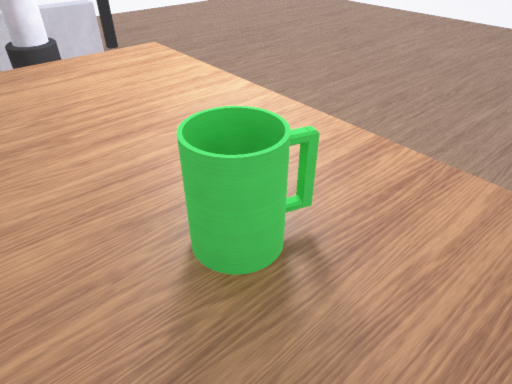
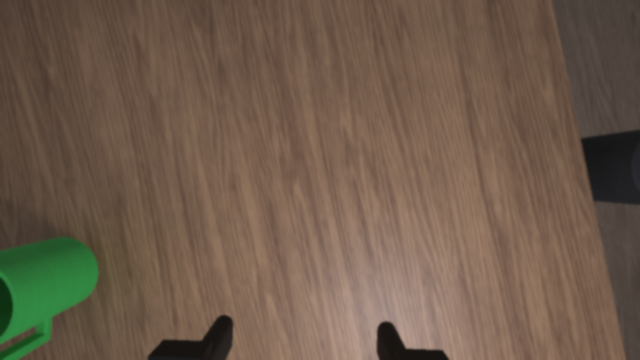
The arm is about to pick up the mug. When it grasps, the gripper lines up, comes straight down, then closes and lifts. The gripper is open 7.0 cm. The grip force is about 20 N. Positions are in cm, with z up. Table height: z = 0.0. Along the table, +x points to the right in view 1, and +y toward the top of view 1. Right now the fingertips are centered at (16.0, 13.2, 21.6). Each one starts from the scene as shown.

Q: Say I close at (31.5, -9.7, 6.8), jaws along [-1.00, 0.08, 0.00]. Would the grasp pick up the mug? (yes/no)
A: no

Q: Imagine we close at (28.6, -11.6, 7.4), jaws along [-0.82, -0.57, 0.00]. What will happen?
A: It's held firmly, and lifts cleanly.

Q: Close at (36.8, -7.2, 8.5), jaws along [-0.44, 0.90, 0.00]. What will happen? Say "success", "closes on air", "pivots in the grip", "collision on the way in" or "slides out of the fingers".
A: success

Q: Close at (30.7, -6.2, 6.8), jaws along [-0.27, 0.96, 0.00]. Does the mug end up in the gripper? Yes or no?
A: Yes

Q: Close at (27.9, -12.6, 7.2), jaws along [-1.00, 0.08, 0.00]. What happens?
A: A finger hits the mug on the way in.

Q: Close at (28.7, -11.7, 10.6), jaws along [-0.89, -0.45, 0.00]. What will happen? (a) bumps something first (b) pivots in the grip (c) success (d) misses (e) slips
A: d

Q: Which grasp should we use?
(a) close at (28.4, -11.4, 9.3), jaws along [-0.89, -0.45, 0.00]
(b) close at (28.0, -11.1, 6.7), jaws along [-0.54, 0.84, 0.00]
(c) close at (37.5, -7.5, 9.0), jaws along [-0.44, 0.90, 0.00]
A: (a)

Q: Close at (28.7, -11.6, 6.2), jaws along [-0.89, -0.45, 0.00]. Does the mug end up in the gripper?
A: Yes

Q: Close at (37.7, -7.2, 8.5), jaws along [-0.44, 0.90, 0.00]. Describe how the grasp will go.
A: It's held firmly, and lifts cleanly.
